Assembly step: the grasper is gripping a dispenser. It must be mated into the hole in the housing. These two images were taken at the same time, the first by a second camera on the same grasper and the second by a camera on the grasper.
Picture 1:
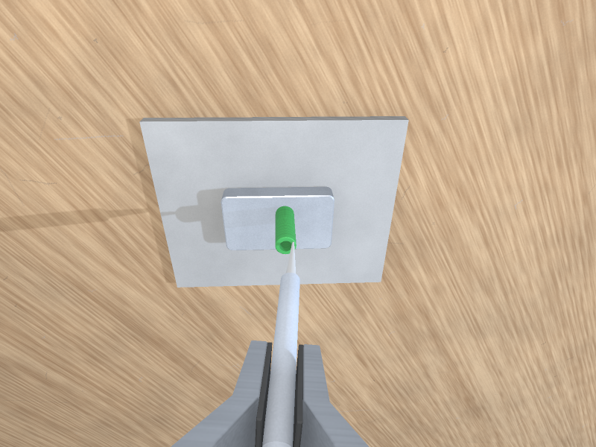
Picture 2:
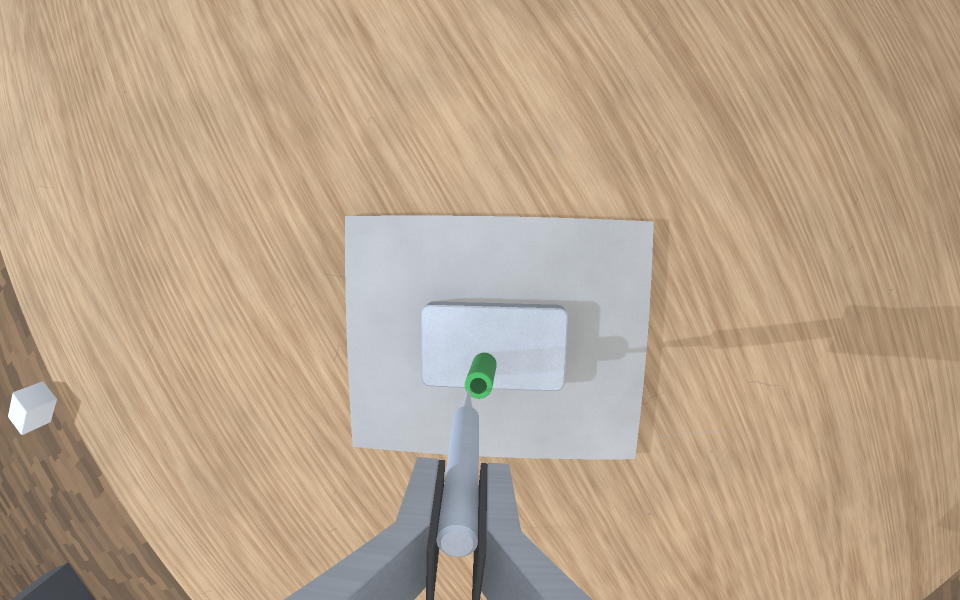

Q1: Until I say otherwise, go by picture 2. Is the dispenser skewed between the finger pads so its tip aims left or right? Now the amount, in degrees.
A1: 0°
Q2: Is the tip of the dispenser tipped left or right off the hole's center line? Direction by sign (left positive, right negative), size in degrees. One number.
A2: 4
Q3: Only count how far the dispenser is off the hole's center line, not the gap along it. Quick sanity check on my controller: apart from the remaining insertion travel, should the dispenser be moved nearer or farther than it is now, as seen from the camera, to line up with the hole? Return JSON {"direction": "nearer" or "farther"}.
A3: {"direction": "nearer"}
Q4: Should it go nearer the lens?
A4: Yes
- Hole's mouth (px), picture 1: x=285, y=246
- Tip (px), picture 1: x=293, y=242
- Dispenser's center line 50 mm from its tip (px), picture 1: x=287, y=310
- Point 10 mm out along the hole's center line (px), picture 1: x=286, y=257
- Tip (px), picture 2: x=468, y=391
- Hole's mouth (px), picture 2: x=478, y=385
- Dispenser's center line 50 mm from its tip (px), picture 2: x=464, y=440
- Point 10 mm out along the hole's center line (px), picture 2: x=476, y=393
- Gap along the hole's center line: 0.000 m
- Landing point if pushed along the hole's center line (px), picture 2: x=468, y=390
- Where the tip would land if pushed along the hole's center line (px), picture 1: x=293, y=242
